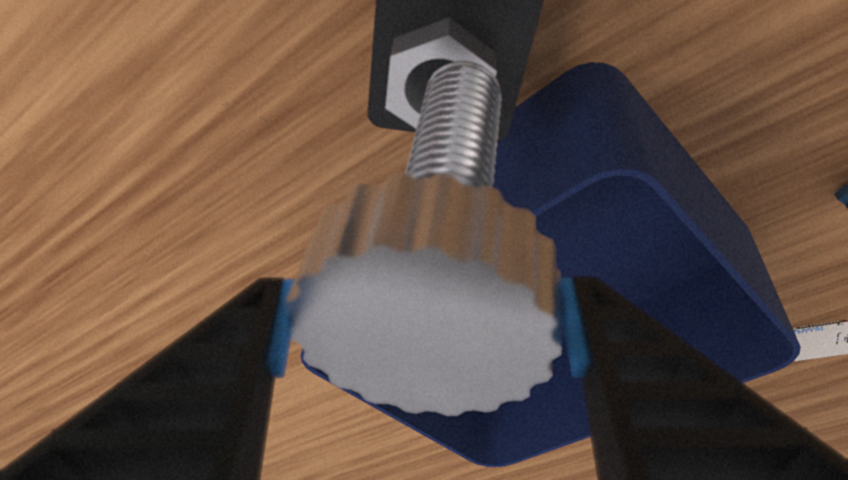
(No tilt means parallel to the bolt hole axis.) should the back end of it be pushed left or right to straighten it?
right
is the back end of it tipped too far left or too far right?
left
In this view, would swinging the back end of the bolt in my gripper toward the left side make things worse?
Yes
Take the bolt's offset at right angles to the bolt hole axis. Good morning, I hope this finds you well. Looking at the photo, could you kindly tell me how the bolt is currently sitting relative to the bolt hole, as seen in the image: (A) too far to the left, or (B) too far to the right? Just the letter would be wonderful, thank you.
B
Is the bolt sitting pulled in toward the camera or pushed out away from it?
Pulled in toward the camera, 10.0 mm.
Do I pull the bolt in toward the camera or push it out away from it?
Push it out away from the camera, 10.0 mm.
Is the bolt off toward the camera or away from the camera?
toward the camera
